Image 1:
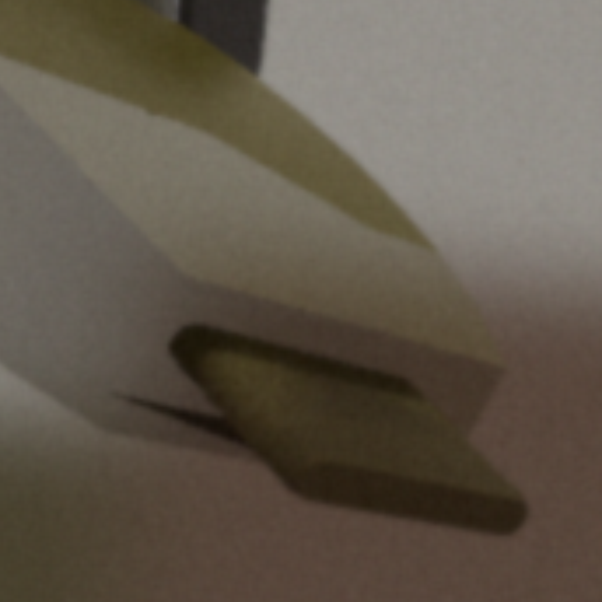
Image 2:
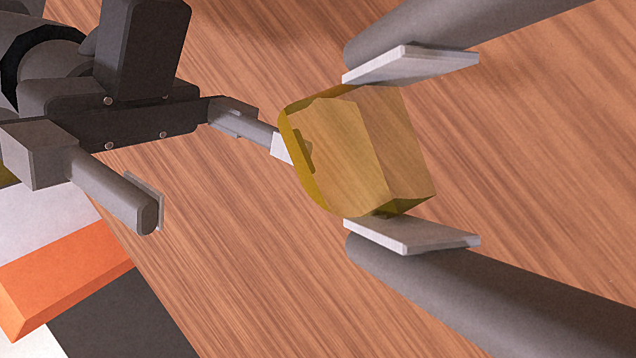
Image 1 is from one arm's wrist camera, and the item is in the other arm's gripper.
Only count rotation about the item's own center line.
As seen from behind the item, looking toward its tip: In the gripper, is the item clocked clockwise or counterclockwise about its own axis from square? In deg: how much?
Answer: Counterclockwise, 22 deg
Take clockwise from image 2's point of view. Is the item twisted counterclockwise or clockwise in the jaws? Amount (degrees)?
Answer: Counterclockwise, 22 deg
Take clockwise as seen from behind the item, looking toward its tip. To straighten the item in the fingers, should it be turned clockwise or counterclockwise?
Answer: Clockwise
